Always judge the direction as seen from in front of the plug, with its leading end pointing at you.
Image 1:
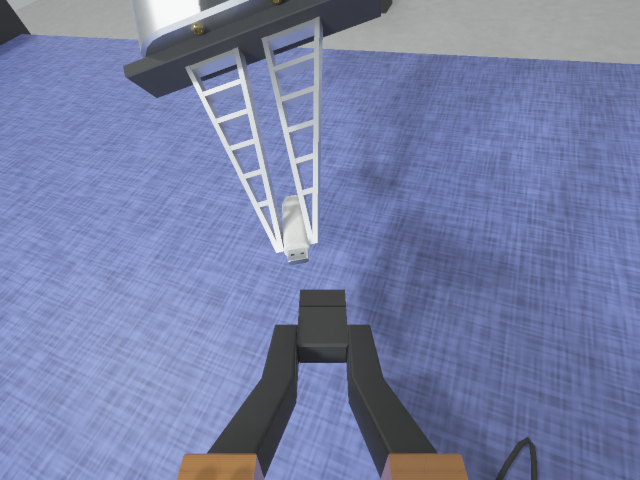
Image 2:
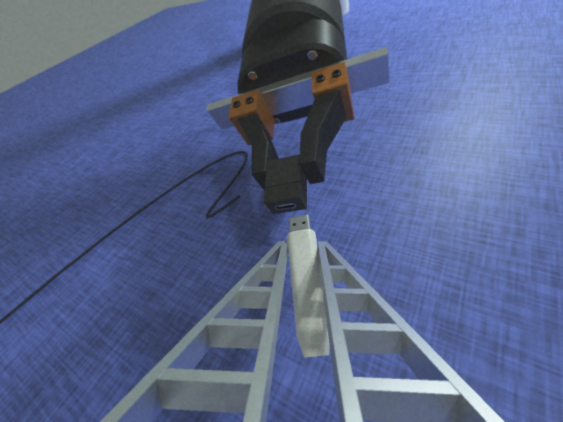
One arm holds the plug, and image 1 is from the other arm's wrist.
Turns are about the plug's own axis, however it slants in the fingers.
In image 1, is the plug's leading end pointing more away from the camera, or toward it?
toward
